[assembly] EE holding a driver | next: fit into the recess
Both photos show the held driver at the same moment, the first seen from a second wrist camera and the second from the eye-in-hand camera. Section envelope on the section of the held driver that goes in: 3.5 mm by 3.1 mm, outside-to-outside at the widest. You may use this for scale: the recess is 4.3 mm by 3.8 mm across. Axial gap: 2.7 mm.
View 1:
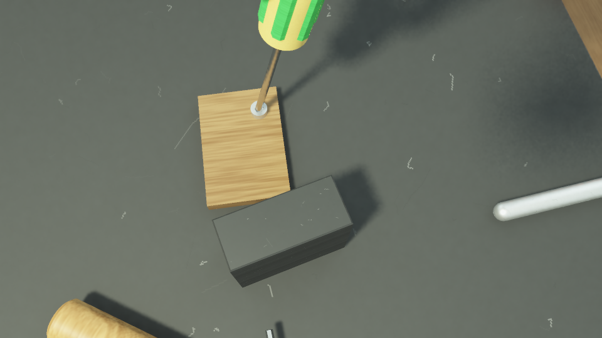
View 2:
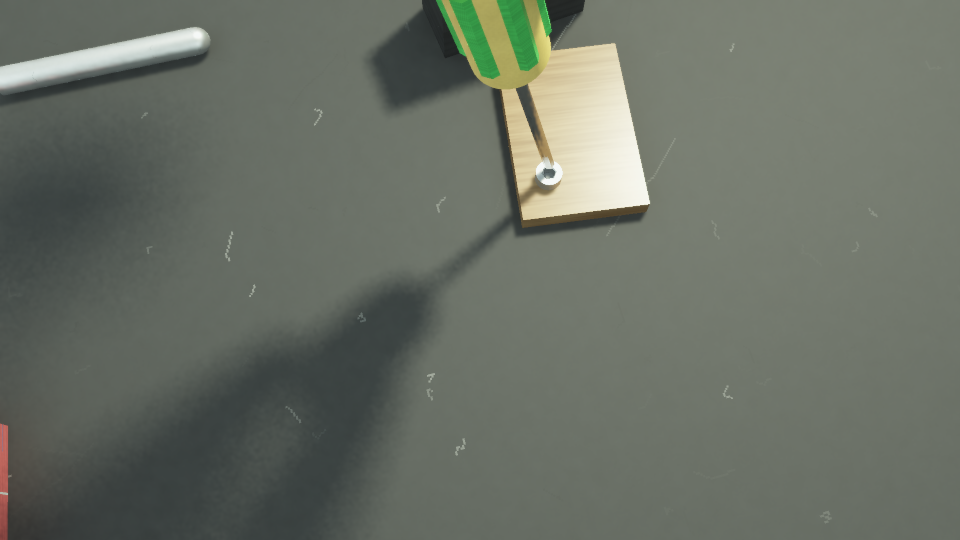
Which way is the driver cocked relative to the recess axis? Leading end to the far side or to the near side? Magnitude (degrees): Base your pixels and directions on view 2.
Far side, 4 deg
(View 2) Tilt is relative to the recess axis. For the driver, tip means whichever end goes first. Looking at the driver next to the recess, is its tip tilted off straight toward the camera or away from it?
Its tip is tilted off away from the camera.
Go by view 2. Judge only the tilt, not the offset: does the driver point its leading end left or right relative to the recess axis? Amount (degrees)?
Right, 12 deg
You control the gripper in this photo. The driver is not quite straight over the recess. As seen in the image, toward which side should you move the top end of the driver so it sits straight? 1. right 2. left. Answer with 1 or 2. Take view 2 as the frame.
1
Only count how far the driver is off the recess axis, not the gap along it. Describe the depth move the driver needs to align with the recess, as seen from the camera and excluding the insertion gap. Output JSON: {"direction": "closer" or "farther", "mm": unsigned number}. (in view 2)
{"direction": "closer", "mm": 1.4}
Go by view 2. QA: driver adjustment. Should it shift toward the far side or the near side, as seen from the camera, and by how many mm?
Near side, 1.4 mm
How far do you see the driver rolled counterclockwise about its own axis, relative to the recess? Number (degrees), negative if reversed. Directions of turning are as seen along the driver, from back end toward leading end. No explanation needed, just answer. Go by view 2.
-8
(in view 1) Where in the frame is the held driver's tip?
(258, 108)
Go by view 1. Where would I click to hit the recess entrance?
(258, 108)
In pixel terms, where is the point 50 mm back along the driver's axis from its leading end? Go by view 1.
(275, 55)
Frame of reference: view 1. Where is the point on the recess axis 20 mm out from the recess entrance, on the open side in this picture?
(255, 90)
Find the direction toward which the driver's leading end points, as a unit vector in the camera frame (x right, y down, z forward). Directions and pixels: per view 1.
[-0.21, 0.35, 0.91]
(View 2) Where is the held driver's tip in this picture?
(549, 164)
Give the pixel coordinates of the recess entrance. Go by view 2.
(549, 172)
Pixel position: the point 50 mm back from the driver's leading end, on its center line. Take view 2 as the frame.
(523, 90)
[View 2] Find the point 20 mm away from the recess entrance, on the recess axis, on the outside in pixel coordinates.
(554, 144)
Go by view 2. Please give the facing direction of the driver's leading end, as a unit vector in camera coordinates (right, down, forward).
[0.21, 0.29, 0.93]
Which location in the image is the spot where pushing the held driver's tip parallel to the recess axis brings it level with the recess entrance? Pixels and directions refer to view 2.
(548, 168)
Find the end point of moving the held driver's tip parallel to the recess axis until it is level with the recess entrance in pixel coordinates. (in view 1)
(259, 110)
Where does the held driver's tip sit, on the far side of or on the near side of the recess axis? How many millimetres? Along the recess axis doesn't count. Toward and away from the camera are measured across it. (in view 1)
Near side, 1.4 mm
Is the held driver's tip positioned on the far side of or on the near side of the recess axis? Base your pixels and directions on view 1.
Near side
